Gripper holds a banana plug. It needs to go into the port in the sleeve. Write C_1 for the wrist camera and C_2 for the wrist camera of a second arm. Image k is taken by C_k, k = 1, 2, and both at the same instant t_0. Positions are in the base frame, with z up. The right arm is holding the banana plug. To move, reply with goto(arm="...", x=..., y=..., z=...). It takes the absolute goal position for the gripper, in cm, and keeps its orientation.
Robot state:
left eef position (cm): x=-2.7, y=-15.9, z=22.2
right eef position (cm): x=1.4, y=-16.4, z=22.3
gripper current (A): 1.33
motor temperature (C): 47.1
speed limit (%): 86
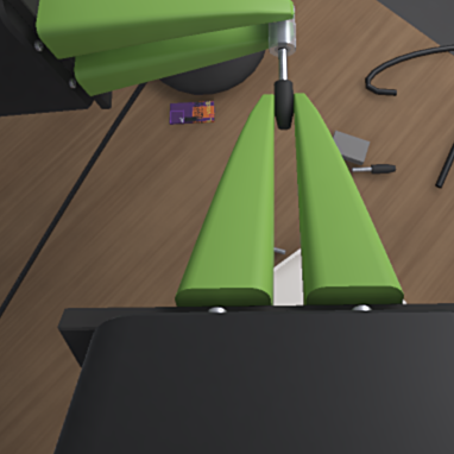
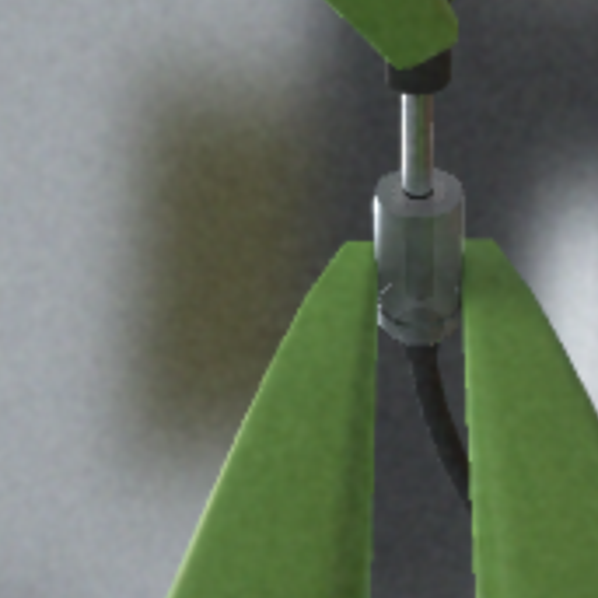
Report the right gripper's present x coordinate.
1.4
